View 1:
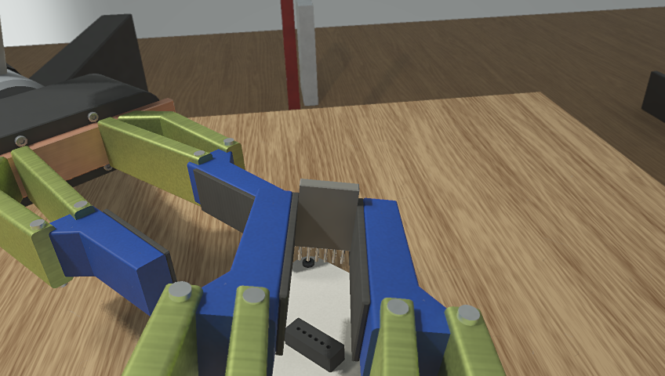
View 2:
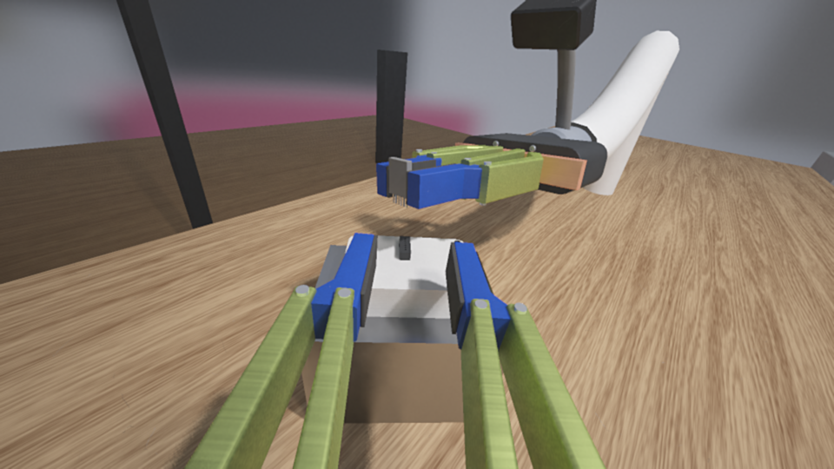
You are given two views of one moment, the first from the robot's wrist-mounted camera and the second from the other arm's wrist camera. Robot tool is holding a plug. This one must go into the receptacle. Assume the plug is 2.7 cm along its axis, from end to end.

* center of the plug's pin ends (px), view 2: [399, 205]
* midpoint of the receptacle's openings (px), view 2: [405, 244]
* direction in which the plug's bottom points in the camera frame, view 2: [-0.02, 0.92, 0.40]
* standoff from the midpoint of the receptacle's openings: 27.7 mm

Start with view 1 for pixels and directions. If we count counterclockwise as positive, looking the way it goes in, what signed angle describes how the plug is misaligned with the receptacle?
39°

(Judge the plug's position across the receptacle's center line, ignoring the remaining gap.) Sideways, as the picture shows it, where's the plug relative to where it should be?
Too far right

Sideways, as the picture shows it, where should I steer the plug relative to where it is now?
Further left
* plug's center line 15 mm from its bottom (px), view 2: [400, 180]
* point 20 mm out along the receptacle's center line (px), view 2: [407, 216]
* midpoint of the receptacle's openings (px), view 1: [313, 337]
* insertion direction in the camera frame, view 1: [0.03, 0.86, 0.50]
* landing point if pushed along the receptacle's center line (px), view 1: [324, 328]
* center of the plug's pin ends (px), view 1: [320, 261]

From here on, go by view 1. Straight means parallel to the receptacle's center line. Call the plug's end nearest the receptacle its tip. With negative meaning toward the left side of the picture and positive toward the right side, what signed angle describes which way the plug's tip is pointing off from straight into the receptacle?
-8°

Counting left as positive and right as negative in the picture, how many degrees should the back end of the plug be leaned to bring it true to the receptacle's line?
8°
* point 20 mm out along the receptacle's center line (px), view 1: [310, 289]
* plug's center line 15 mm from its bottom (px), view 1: [325, 220]
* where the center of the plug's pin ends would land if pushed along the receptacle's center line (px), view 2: [397, 243]

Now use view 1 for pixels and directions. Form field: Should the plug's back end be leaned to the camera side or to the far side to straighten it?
The back end should be leaned 3° to the far side.

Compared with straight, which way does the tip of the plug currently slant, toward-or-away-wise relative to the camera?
Away from the camera

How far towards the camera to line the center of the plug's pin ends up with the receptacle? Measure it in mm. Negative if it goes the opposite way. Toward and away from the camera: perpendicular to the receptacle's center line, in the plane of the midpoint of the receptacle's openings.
+3.4

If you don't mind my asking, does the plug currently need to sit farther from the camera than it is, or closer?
closer
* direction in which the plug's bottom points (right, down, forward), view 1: [-0.10, 0.84, 0.53]
